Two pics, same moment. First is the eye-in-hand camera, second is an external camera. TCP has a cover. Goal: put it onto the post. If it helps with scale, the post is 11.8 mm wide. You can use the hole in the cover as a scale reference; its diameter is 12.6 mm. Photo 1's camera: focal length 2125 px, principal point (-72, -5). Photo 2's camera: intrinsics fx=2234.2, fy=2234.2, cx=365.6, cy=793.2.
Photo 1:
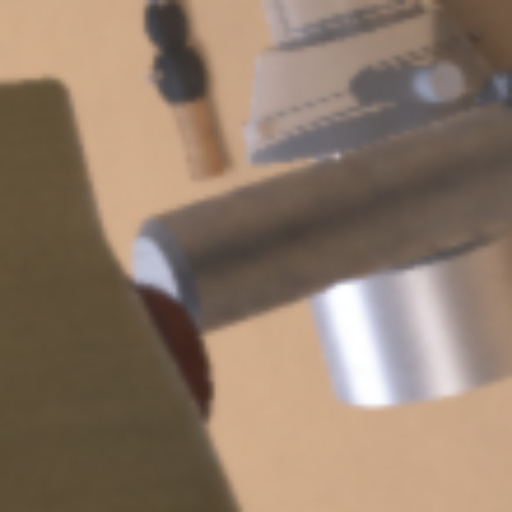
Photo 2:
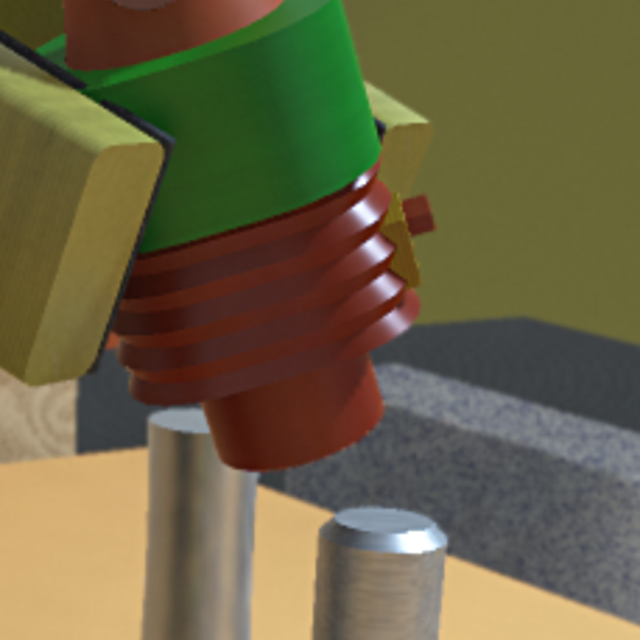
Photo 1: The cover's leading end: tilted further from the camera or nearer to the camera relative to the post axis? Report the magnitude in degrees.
20.8° further
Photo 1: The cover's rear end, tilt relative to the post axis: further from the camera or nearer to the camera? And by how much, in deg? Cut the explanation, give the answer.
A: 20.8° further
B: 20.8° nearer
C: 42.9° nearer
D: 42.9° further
B
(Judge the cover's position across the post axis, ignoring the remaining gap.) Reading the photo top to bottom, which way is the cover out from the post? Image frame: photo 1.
Toward the bottom
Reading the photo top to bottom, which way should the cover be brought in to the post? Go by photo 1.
Toward the top
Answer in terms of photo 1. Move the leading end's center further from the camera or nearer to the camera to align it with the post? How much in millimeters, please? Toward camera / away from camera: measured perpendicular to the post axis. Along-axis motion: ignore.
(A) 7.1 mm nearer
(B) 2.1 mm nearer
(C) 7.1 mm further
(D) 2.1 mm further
C
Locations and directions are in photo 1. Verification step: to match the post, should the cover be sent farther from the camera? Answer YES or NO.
YES
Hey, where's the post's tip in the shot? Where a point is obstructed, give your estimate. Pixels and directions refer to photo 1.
(155, 283)
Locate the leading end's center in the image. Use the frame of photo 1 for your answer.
(151, 373)
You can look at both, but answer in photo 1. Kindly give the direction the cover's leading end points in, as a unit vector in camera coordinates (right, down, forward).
[0.80, -0.03, 0.60]
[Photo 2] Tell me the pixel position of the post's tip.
(383, 520)
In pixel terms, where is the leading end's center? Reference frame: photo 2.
(301, 432)
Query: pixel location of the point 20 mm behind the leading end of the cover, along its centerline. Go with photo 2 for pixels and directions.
(237, 228)
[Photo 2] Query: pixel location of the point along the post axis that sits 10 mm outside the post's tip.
(391, 411)
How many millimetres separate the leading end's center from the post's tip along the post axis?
6.1 mm
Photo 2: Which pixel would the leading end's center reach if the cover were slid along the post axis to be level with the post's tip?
(297, 497)
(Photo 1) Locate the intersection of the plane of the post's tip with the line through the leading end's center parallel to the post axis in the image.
(212, 351)
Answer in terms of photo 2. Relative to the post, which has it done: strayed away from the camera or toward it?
away
